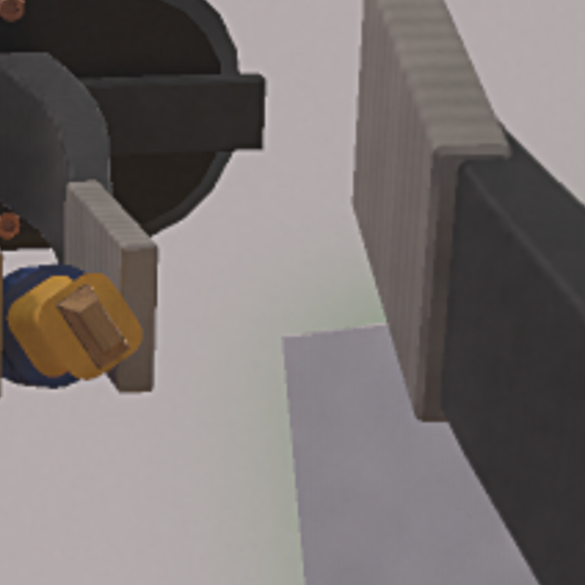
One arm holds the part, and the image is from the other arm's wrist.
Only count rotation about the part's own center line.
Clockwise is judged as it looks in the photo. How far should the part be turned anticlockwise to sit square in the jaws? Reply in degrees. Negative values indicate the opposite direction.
-31

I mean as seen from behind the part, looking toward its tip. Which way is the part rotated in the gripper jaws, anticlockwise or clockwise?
Clockwise
